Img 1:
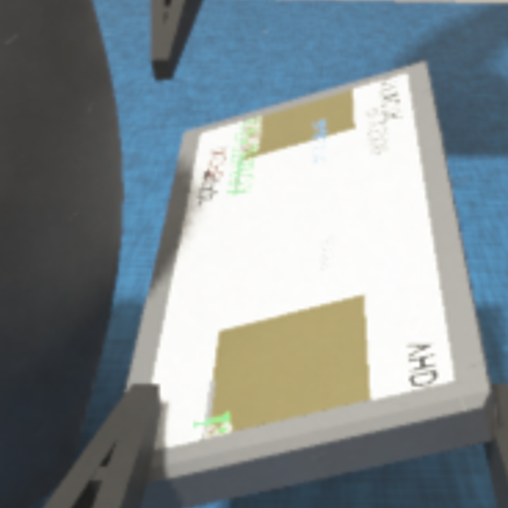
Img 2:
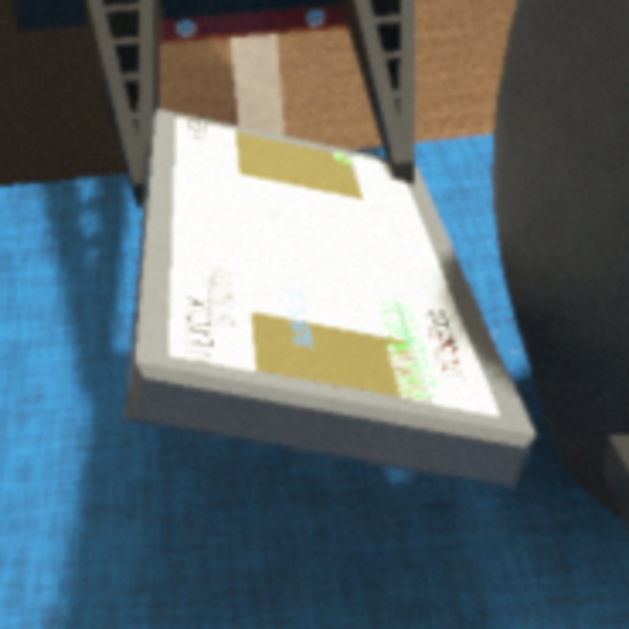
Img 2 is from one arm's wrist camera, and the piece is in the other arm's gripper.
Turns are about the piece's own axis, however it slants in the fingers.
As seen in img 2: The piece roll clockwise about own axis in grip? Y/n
yes

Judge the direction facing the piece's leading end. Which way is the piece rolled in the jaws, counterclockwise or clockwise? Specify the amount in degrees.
17° clockwise

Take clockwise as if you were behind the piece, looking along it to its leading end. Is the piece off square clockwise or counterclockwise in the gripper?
counterclockwise

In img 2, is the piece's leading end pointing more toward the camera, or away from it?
toward
